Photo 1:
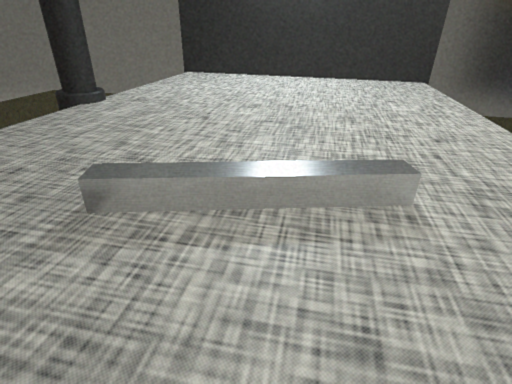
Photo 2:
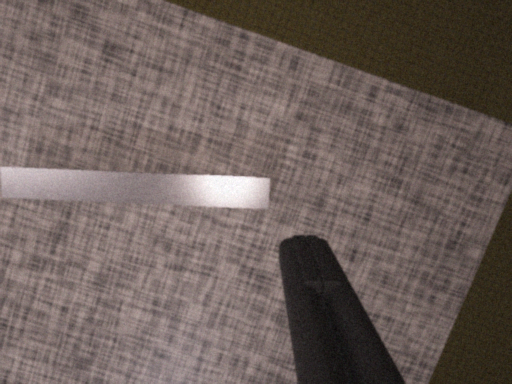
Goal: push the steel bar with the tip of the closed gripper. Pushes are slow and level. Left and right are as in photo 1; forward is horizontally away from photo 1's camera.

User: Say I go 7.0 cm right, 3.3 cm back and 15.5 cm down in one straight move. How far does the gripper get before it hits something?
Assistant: About 14.8 cm
